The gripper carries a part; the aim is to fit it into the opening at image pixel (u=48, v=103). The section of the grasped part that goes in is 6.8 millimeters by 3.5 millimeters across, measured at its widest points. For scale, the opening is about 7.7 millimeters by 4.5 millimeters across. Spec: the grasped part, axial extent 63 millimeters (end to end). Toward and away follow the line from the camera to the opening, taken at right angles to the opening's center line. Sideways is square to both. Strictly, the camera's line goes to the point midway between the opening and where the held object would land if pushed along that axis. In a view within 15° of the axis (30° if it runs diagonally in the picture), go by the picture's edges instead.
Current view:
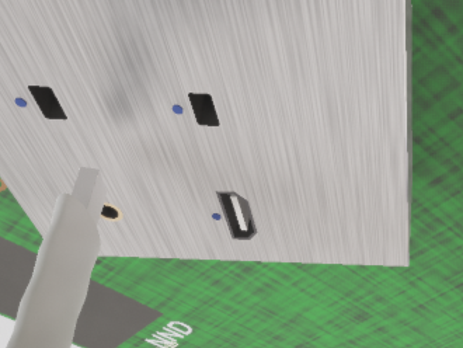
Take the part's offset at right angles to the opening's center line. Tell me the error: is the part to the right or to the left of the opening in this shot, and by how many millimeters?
To the right, 11.4 millimeters
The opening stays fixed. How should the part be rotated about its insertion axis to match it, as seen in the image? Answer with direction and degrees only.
counterclockwise 9 degrees
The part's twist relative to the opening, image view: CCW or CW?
CW
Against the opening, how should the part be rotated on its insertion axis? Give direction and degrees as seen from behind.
Anticlockwise 9°
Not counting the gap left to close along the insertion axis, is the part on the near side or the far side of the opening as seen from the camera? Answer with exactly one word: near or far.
far
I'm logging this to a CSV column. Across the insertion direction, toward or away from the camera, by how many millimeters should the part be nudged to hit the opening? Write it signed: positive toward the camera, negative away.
3.6
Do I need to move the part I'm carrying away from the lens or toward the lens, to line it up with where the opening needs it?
I need to move it toward the lens.
